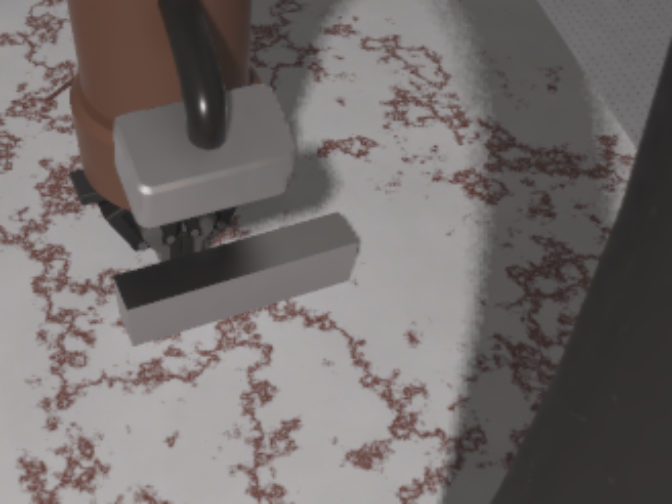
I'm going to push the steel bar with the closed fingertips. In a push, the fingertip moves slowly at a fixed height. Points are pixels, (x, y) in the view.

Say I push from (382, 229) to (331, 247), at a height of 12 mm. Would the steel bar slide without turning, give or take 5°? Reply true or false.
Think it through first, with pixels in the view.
In the view, it goes mostly left.
The center of mass is at (236, 278).
The push's line passes through the center of mass.
Pushing left, through the center of mass, slides it with almost no turn.
Answer: true
